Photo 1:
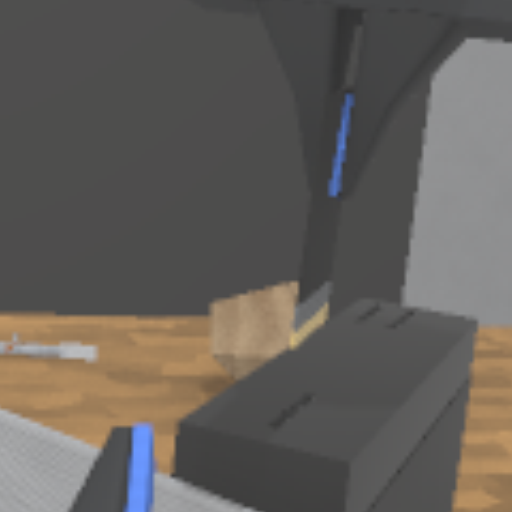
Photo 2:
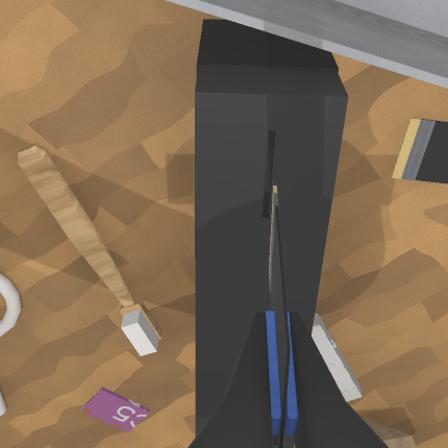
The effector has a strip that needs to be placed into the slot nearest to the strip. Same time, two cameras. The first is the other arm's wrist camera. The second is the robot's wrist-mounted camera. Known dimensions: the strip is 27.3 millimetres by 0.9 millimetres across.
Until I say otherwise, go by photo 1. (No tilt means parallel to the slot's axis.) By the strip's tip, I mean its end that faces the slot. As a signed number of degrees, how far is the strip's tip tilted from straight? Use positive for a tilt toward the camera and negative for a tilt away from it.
-4°
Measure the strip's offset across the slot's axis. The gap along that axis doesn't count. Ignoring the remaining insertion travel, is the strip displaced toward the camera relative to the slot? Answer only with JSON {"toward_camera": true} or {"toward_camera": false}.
{"toward_camera": false}
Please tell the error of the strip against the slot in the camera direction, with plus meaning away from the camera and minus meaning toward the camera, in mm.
+6.0 mm
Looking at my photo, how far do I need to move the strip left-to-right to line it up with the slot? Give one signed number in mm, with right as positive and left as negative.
-1.5 mm
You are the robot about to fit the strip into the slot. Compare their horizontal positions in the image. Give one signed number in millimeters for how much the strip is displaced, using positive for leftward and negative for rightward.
-1.5 mm
